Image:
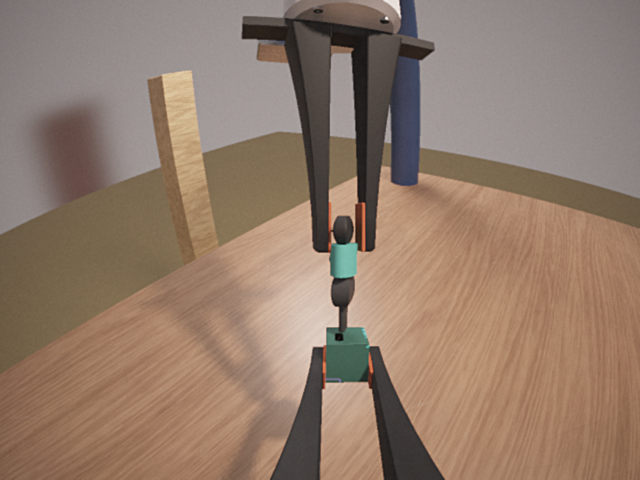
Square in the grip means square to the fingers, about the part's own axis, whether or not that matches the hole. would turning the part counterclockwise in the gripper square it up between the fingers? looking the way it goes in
yes
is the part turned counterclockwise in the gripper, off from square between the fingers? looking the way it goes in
no
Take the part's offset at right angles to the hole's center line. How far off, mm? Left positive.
-1.9 mm
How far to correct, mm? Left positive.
1.9 mm
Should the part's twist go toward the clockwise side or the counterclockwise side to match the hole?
counterclockwise
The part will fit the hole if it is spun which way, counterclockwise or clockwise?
counterclockwise
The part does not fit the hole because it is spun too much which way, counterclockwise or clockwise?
clockwise
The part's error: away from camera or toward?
Away from the camera.
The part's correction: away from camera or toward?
Toward the camera.
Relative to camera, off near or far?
Far
